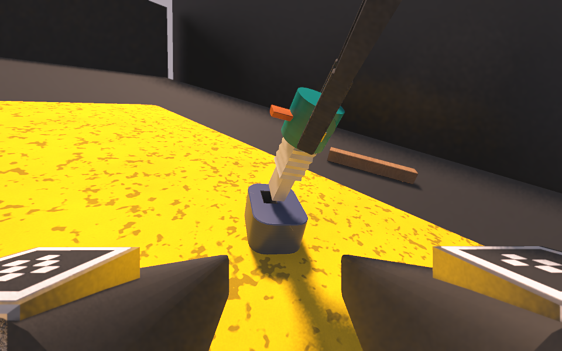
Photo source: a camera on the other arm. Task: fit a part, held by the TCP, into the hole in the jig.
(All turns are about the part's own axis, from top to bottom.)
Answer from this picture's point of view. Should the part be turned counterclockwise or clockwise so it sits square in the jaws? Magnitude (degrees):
27 deg clockwise

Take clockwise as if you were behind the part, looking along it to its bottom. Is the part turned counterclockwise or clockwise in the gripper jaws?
counterclockwise
